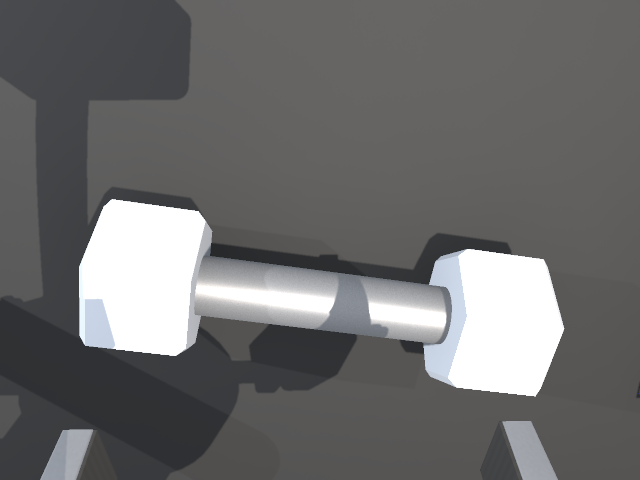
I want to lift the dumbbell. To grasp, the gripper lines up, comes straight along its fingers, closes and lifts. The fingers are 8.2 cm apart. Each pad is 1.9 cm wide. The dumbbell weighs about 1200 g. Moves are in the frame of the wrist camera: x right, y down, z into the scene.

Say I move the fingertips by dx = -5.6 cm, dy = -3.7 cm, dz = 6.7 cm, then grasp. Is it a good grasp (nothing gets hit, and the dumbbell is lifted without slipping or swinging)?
No.
